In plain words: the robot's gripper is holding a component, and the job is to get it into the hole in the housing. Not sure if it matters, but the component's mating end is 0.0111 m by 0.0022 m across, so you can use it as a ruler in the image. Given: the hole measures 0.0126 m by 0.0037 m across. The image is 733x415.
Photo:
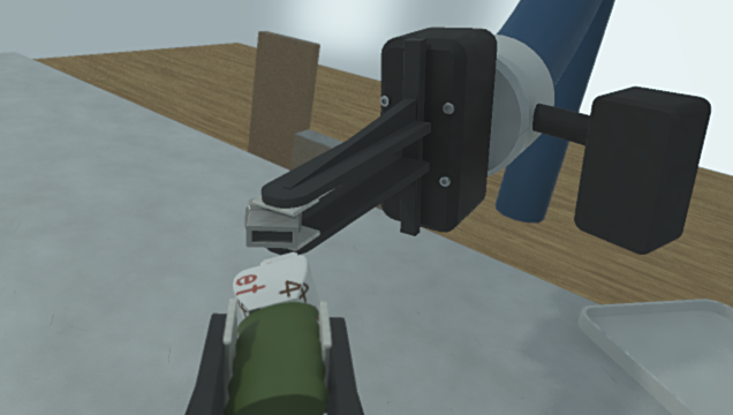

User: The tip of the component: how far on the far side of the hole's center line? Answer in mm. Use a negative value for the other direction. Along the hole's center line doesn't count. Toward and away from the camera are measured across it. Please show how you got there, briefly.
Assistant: Tip at (279, 258), hole at (272, 237)
Gap along the axis ≈ 8.2 mm
Pushed straight in, it lands at (280, 247)
Its miss has a component of 10.0 px farther from the camera
Scale that way ≈ 3.04 px/mm
Offset = 10.0 / 3.04 = 3.3 mm
Answer: 3.3

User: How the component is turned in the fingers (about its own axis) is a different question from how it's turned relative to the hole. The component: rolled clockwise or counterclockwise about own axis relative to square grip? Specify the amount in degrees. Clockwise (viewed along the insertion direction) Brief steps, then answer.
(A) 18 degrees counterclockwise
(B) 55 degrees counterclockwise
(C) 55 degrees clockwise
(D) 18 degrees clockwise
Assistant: Across its tip, its midline runs from (265, 262) to (294, 254)
Square in the fingers, that would run from (264, 258) to (294, 259)
So it's rolled about 18° counterclockwise
Answer: A

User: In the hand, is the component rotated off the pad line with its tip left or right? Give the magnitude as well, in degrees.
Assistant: 0 degrees

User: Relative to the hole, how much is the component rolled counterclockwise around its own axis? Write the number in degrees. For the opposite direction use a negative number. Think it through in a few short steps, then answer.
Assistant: Across its tip, its midline runs from (265, 262) to (294, 254)
Matched to the hole, that would run from (264, 258) to (294, 259)
So it's rolled about 18° counterclockwise
Answer: 18

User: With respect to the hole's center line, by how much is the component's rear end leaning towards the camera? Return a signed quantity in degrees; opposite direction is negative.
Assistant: 1

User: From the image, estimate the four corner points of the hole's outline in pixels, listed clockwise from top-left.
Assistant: (251, 230), (292, 232), (292, 243), (251, 242)

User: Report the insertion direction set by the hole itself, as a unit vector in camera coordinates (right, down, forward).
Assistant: [0.02, -0.25, 0.97]

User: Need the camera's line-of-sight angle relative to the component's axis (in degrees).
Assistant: 23

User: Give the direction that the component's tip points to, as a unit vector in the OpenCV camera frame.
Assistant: [0.02, -0.23, 0.97]

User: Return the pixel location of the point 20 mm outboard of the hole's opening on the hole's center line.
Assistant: (270, 264)

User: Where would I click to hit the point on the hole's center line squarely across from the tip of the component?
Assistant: (271, 247)
